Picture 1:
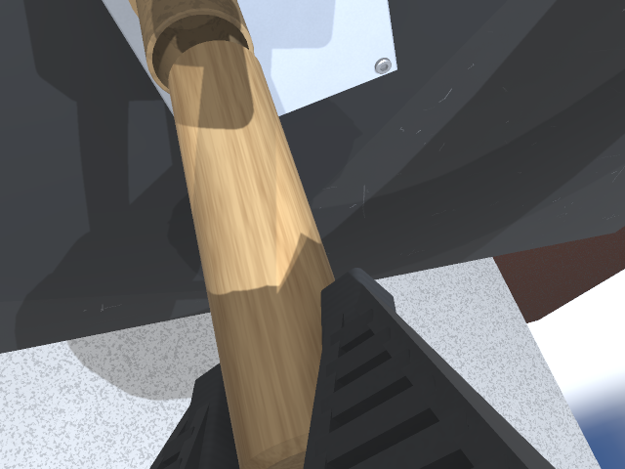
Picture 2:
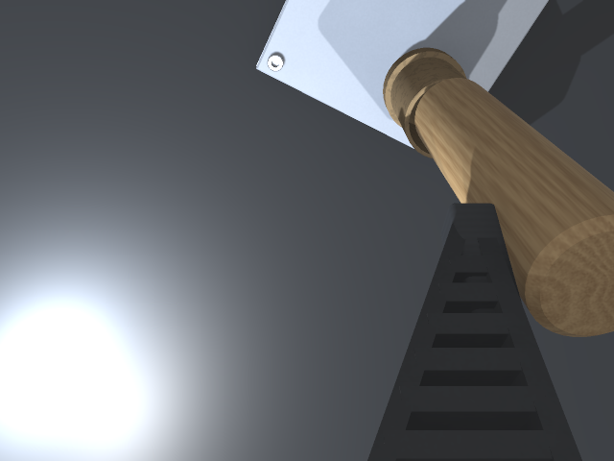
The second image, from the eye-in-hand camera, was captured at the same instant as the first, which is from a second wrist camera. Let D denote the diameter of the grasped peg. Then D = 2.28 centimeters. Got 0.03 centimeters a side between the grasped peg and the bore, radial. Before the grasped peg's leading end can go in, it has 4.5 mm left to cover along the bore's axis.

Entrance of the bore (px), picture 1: (202, 59)
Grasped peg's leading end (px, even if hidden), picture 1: (215, 77)
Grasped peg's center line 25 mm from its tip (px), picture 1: (234, 149)
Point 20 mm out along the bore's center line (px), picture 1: (216, 112)
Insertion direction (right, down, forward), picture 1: [-0.28, -0.77, 0.58]
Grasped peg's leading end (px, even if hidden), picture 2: (451, 114)
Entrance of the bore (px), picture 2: (446, 120)
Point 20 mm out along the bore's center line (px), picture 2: (462, 142)
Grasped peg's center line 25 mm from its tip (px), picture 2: (475, 141)
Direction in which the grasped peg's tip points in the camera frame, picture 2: [-0.02, -0.47, 0.88]
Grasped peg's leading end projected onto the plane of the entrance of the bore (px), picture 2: (448, 110)
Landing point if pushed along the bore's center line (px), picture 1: (212, 66)
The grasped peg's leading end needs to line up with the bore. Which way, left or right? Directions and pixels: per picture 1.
Left
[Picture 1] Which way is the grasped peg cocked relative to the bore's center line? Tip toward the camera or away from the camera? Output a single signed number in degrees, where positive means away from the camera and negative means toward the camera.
-1
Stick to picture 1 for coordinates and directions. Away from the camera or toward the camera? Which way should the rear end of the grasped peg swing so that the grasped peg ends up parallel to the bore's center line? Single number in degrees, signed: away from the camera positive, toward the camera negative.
-1
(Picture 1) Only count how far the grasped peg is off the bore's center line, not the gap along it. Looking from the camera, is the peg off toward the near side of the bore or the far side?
Far side
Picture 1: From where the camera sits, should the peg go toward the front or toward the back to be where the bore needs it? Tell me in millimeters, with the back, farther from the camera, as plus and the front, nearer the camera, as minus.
-2.7 mm
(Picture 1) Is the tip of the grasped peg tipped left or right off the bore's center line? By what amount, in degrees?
Right, 1 degree
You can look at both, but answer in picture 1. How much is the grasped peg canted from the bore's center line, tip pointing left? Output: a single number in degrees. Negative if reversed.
-1
